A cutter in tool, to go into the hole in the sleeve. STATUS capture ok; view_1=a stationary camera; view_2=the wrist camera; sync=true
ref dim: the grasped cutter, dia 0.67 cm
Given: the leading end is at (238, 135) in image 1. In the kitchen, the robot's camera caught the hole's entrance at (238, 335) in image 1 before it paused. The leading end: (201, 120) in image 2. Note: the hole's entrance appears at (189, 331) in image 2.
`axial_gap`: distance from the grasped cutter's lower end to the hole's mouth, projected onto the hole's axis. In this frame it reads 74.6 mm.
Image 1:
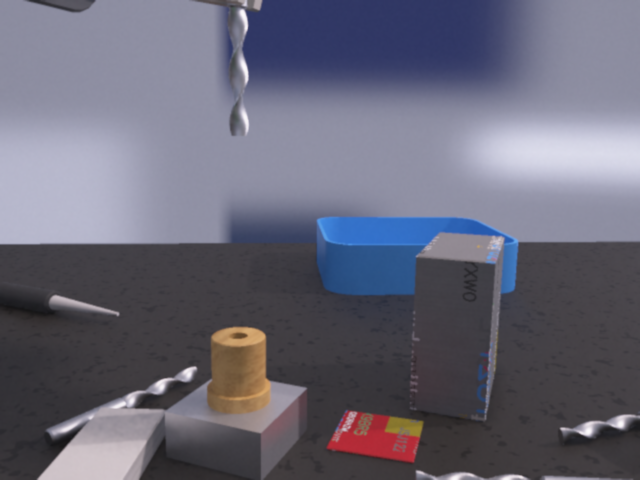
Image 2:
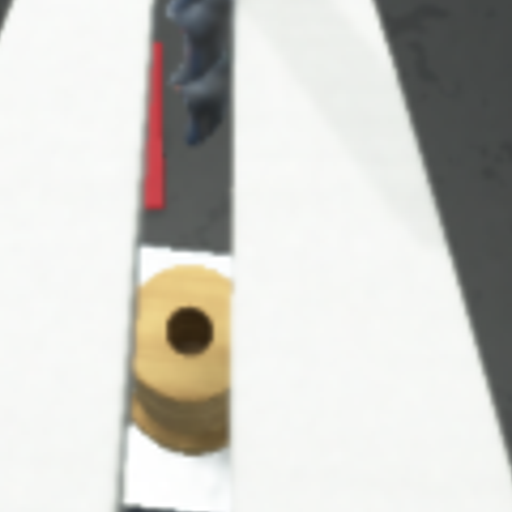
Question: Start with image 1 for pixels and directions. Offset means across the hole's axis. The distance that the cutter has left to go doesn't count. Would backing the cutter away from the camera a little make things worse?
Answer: No

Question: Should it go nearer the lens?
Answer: No

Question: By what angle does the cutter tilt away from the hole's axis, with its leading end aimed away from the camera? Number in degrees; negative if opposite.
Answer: 0

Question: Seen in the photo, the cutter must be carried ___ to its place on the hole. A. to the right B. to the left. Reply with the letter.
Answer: B

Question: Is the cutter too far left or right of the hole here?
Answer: right

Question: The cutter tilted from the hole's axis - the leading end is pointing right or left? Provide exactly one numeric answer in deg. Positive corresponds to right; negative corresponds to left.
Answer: 0

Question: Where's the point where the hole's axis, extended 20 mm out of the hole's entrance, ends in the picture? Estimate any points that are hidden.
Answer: (237, 284)

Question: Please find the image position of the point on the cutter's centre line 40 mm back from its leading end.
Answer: (237, 16)

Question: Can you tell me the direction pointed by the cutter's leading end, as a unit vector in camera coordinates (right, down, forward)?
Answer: [-0.01, 0.98, 0.19]

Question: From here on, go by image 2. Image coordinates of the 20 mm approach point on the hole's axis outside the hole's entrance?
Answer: (188, 290)

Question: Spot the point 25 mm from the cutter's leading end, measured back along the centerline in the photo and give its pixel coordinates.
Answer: (200, 19)

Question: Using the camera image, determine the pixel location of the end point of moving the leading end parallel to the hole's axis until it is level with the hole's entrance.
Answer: (204, 315)

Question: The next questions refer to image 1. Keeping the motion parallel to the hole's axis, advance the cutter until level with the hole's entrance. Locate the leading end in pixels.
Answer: (241, 338)
